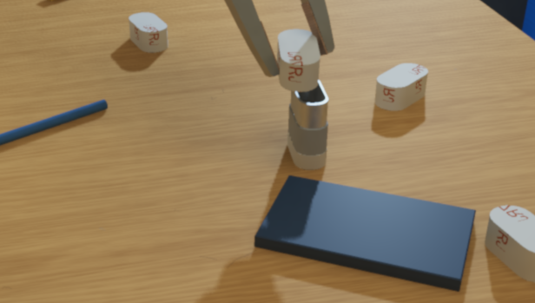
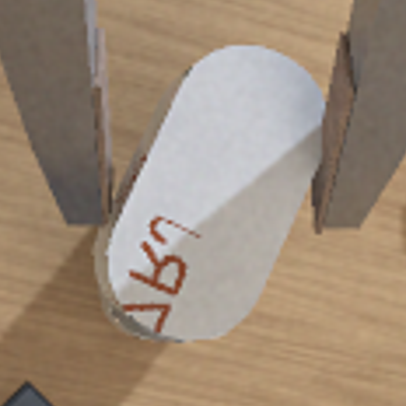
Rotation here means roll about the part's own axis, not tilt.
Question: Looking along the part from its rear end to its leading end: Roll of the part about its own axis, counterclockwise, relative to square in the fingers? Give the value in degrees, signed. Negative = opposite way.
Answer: -24

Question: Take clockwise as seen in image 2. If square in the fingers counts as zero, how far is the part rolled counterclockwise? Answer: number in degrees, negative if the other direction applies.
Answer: -24

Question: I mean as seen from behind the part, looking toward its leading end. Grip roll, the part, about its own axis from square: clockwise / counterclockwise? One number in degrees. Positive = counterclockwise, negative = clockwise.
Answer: -24
